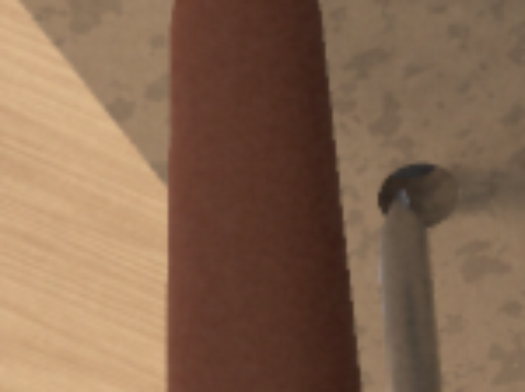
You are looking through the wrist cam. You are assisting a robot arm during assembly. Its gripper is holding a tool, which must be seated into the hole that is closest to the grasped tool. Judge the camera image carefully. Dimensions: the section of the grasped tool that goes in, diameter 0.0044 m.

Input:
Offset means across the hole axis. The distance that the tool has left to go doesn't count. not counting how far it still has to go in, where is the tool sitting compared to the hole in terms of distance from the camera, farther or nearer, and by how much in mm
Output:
nearer, 0.9 mm

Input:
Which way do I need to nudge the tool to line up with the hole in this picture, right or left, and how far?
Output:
Right, 1.6 mm

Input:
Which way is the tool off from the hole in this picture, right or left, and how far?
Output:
Left, 1.6 mm

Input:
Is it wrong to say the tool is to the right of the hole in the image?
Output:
Yes

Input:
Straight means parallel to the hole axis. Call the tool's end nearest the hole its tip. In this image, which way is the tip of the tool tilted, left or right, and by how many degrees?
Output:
Right, 3 degrees

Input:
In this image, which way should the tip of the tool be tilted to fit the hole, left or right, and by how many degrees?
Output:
Left, 3 degrees

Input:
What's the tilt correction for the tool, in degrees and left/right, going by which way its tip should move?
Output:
3° left
